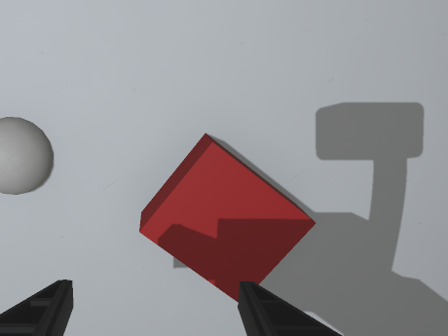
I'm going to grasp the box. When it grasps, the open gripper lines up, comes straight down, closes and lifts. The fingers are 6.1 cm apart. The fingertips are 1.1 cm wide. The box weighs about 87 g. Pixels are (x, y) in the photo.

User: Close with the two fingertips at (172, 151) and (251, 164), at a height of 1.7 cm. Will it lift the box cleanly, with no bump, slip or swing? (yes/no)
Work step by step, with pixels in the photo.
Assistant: Way in: a finger hits the box at (258, 177).
Answer: no
